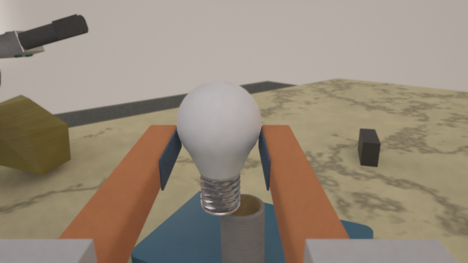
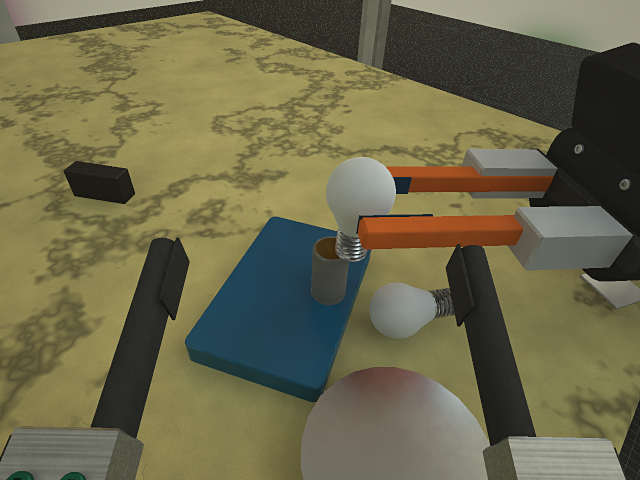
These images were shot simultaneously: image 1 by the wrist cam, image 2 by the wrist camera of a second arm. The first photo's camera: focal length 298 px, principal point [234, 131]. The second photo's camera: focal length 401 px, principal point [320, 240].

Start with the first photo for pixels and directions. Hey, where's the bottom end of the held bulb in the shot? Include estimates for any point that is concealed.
[220, 204]

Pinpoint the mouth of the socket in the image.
[242, 204]

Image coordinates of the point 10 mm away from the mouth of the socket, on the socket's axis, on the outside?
[241, 185]

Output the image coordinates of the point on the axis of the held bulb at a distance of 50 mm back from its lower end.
[218, 88]

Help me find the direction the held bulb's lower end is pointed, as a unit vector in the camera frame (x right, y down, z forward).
[0.00, 0.94, 0.34]

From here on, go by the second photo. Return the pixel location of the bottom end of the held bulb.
[350, 251]

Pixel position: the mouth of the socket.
[331, 248]

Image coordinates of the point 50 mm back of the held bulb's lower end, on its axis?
[364, 167]

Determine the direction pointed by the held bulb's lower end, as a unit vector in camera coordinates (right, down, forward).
[-0.07, 0.77, 0.64]

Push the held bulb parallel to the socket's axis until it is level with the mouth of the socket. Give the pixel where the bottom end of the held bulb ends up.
[349, 259]

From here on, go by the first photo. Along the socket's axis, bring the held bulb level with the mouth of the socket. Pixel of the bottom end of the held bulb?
[221, 215]

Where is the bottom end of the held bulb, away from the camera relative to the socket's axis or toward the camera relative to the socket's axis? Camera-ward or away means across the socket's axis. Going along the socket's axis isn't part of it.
toward

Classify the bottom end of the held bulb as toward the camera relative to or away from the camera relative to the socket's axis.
toward

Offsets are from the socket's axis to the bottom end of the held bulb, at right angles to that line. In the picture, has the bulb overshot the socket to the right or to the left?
It has overshot to the left.

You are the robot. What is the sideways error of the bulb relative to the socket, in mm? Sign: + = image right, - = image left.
-9.4 mm

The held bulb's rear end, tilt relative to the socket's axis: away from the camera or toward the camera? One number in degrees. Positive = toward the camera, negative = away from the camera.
2

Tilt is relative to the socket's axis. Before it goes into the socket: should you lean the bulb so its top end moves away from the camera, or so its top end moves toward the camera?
away

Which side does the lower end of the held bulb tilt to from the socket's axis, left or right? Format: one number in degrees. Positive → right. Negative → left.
-1

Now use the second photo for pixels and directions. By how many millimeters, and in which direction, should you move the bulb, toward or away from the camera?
7.0 mm away from the camera

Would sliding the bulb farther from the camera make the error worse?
No

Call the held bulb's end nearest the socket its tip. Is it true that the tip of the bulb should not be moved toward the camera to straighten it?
Yes

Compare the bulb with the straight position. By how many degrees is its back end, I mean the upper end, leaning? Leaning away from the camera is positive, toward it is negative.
+2°

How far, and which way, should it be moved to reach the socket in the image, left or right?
10.3 mm left
